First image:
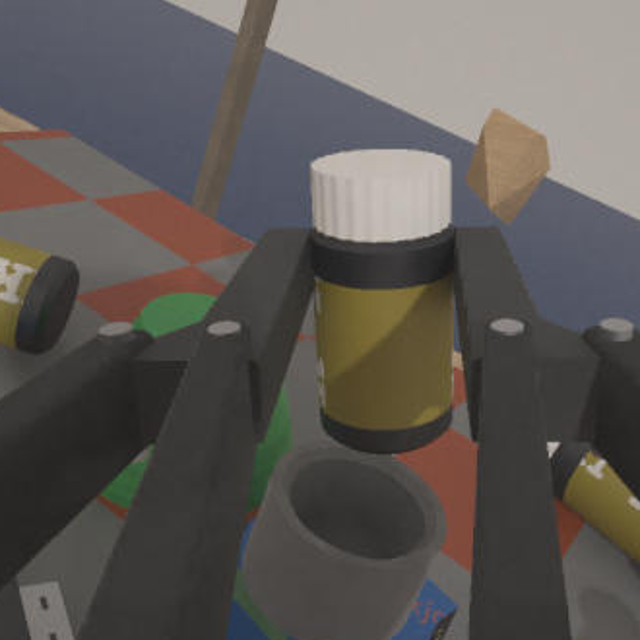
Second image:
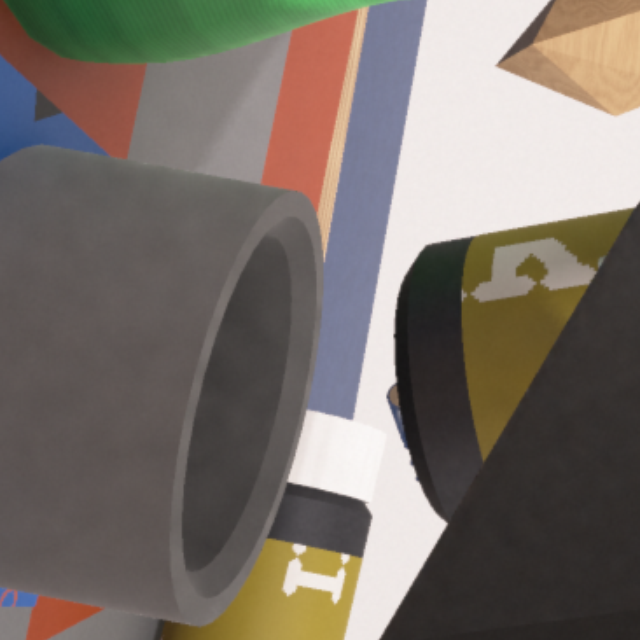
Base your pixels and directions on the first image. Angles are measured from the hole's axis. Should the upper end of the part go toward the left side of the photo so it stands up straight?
No
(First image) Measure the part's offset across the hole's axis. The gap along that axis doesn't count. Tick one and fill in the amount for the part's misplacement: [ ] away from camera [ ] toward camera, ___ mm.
Away from camera, 7.9 mm
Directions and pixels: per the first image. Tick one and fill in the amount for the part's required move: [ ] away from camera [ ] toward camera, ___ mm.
Toward camera, 7.9 mm
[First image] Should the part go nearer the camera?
Yes
